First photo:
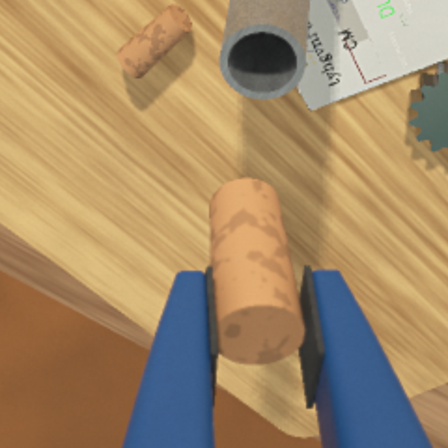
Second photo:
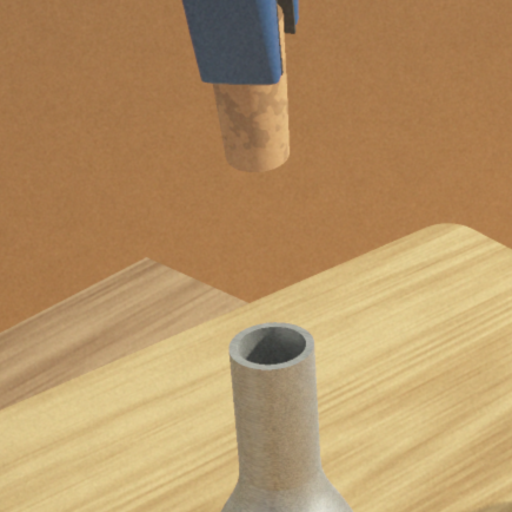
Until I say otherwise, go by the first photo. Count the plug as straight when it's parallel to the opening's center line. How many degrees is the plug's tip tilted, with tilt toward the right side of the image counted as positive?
-9°

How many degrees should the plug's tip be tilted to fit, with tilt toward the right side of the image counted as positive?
9°
